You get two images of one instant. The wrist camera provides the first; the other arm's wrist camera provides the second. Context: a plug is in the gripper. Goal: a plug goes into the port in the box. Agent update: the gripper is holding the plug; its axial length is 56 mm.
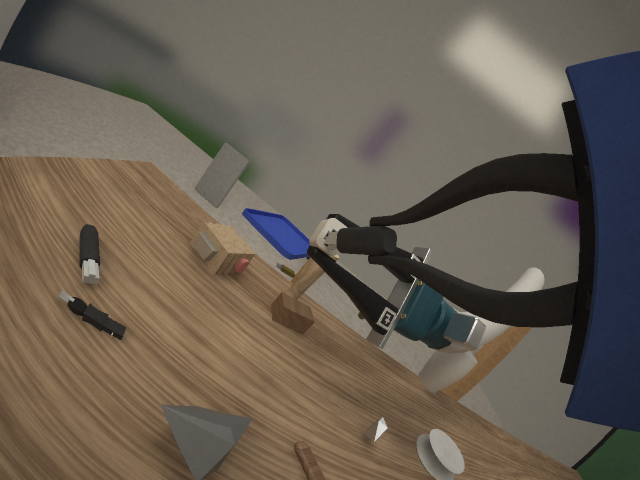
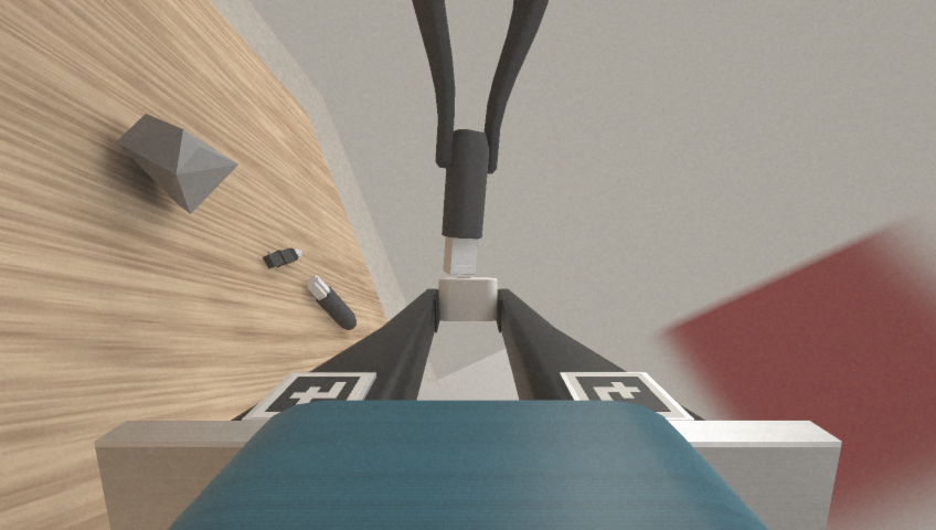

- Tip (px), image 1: (331, 240)
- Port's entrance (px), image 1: (333, 239)
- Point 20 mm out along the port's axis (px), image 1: (345, 238)
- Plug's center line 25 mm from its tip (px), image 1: (354, 240)
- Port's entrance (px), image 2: (463, 278)
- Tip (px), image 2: (459, 273)
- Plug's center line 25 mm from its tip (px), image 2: (463, 212)
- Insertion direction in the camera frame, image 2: [0.00, 1.00, -0.02]
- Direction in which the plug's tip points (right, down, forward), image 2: [-0.08, 0.99, 0.15]
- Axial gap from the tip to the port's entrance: 2 mm
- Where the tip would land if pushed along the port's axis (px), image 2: (459, 278)
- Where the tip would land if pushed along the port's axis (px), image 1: (330, 240)

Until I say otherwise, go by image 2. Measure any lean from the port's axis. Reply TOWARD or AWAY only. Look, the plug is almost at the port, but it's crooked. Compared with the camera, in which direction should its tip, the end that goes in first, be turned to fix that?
TOWARD

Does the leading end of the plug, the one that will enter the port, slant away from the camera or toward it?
away

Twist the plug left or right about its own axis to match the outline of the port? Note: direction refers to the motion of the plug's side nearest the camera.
Left

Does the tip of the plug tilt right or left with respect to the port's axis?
Left

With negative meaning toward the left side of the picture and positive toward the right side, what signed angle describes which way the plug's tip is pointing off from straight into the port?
-4°
